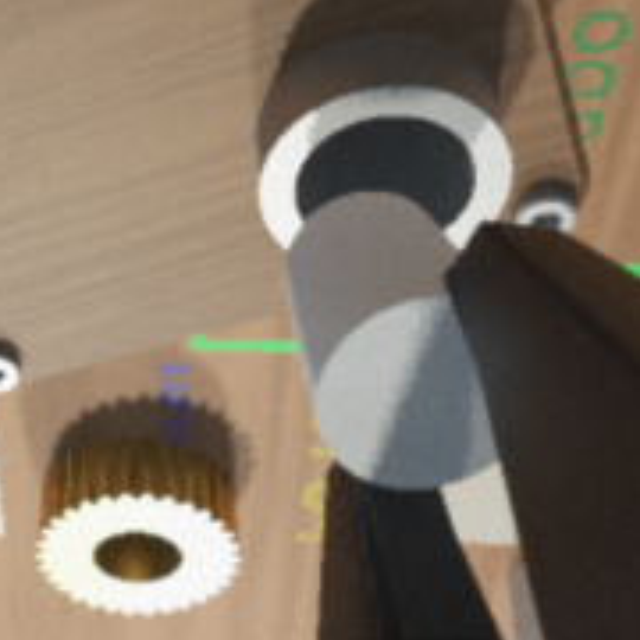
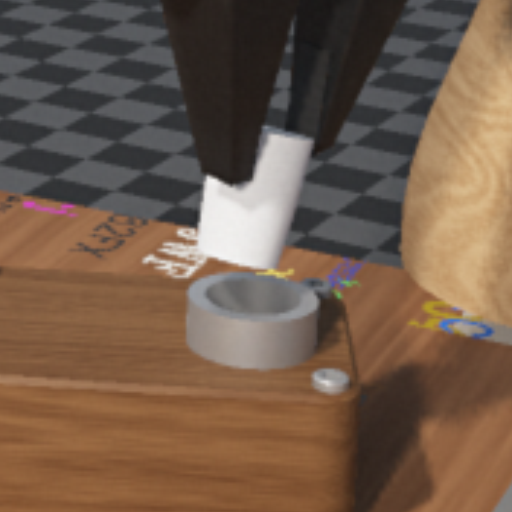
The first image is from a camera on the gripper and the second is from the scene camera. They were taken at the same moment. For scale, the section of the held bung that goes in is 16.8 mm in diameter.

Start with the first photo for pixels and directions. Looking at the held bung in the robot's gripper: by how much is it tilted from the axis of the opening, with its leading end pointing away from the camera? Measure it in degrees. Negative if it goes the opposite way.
+15.1
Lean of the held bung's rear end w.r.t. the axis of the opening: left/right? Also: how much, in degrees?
Right, 8.5°
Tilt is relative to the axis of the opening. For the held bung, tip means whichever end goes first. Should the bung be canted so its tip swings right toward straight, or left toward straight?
Right
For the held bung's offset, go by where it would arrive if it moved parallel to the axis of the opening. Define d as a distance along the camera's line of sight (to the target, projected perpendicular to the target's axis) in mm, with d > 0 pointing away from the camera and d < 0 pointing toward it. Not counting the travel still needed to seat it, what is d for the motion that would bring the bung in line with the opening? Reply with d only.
-2.2
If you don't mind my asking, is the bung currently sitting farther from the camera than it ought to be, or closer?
farther
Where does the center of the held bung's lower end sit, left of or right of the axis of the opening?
Left
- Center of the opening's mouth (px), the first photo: (383, 187)
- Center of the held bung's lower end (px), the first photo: (363, 263)
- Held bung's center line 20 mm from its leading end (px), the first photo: (416, 371)
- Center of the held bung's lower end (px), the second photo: (236, 258)
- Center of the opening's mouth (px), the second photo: (253, 296)
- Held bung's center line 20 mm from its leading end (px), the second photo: (260, 150)
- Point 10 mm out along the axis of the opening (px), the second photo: (255, 244)
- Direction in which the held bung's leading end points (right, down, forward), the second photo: [-0.22, 0.97, -0.02]
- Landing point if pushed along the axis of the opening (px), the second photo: (234, 299)
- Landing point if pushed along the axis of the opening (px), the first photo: (354, 210)
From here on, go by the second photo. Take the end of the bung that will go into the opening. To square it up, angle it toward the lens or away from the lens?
Away from the lens
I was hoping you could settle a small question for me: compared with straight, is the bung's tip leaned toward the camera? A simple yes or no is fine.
Yes
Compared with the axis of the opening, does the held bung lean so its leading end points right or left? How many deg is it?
Left, 9.9°
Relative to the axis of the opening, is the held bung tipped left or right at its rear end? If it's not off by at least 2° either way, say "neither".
Right
